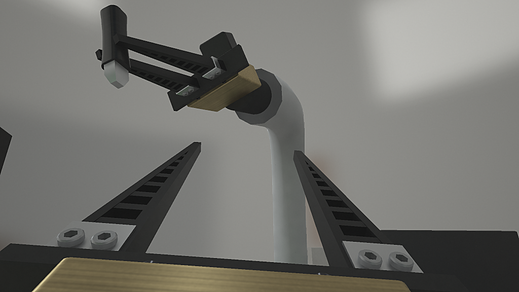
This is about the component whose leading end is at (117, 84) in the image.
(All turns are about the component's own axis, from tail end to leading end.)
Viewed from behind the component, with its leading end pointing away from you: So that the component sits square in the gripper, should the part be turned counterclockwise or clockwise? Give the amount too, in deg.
Clockwise, 13°

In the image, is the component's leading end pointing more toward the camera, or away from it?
Toward

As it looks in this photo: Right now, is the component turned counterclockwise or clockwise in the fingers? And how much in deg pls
Clockwise, 13°

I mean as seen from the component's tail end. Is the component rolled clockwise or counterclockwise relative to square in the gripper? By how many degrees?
Counterclockwise, 13°
